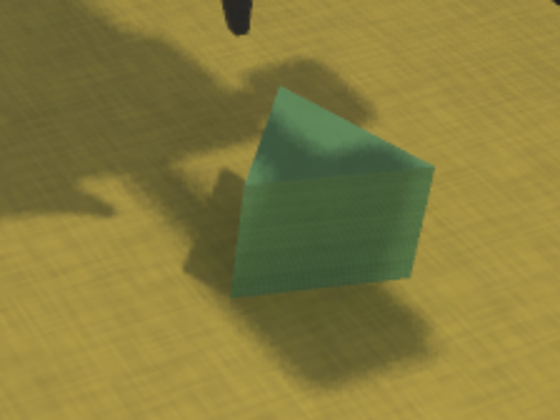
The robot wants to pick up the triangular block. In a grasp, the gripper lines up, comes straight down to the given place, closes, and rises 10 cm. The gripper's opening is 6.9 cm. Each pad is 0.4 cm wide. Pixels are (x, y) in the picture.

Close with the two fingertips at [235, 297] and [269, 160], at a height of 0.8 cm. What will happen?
It's held firmly, and lifts cleanly.
